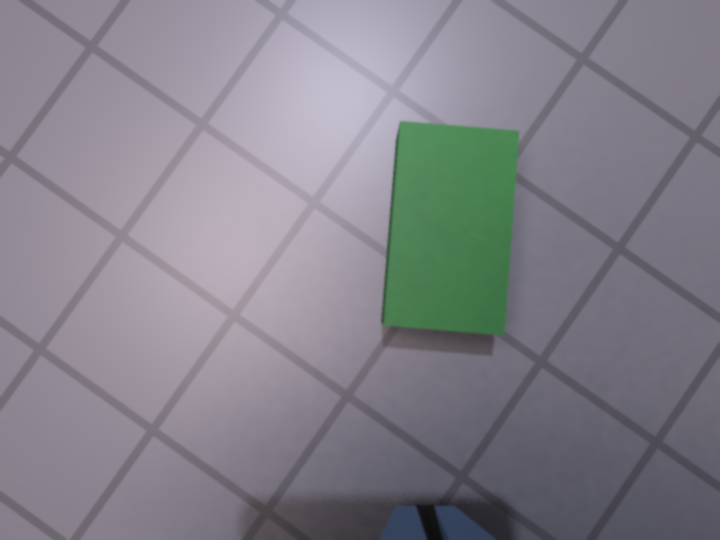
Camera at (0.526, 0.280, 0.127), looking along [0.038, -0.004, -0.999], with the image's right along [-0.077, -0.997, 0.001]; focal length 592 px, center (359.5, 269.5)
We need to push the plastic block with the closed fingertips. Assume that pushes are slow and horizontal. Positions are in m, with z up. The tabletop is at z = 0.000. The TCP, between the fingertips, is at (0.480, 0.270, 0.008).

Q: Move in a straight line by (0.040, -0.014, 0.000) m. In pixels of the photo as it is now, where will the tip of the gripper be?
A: (479, 313)

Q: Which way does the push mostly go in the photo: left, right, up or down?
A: up

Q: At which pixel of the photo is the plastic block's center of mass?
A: (446, 231)

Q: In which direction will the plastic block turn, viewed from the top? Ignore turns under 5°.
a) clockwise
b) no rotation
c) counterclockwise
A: c

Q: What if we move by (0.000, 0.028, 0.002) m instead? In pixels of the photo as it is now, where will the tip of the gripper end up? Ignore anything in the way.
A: (284, 533)
